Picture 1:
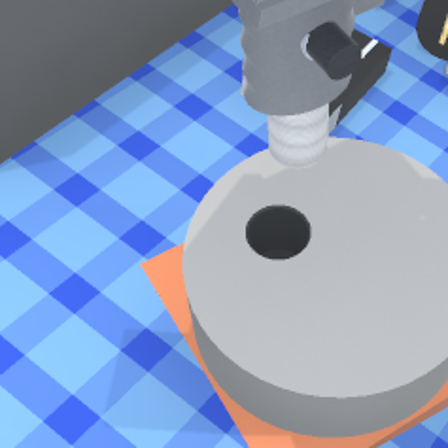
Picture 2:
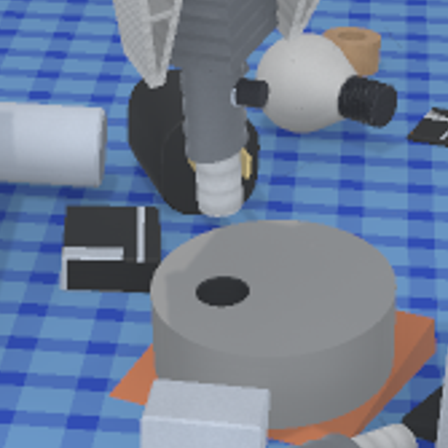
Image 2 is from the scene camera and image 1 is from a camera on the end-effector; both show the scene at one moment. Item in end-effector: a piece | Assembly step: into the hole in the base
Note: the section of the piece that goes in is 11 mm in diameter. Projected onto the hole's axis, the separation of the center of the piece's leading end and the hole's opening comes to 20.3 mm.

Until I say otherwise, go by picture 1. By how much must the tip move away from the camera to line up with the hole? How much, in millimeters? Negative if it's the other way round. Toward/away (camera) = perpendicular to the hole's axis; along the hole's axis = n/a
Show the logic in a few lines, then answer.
Picture 1: tip at (297, 147), hole at (278, 231)
Picture 2: tip at (220, 205), hole at (222, 291)
Let g be the gap along the axis, d the offset away from picture 1's camera, and s the offset to the right in picture 1
s ≈ 3.7 mm
In picture 1 it looks 15.8 mm out along the axis: 0.55 g + 0.84 d - 0.02 s = 15.8
In picture 2 it looks 20.7 mm out along the axis: 0.83 g + 0.47 d + 0.29 s = 20.7
Solving: g = 20.6 mm, d = 5.4 mm
Answer: -5.4
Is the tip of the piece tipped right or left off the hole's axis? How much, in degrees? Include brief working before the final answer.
Tip at (297, 147)
30 mm back along its center line: (298, 21)
If it were straight, that would be at (300, 26)
The difference has a component of 2.3 px left
At about 6.34 px/mm, that's 2.3 / 6.34 = 0.4 mm
Its tail end leans asin(0.4 / 30) = 1° that way, so its tip points right
Answer: right, 1°
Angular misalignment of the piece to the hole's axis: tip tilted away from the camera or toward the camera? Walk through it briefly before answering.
If it were straight, the piece would be seen about 39° from end-on
It's seen about 41° from end-on
Its tail end leans 41 - 39 = 2° away from the camera, so its tip points toward the camera
Answer: toward
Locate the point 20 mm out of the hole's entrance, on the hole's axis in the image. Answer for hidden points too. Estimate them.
(277, 172)
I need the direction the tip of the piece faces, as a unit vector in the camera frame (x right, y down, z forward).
[-0.03, 0.59, 0.81]
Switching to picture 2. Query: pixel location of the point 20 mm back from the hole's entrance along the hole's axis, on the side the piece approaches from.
(220, 221)
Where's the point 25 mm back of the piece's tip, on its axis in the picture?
(214, 112)
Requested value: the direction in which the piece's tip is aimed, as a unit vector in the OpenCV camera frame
[0.10, 0.74, 0.66]
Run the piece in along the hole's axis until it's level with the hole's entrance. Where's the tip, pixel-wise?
(222, 276)
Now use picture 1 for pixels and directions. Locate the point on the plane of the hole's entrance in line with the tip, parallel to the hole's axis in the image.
(296, 209)
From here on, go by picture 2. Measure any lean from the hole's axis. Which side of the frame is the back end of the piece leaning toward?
Left
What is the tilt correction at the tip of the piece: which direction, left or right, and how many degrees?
Left, 2°
